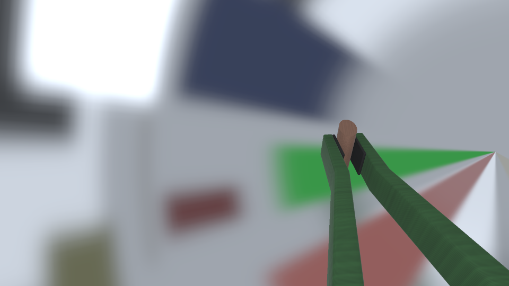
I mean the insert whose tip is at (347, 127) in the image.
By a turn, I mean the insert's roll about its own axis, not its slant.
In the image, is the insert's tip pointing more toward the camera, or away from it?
toward
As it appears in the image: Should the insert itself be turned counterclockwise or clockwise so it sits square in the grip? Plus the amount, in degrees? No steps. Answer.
counterclockwise, 12°
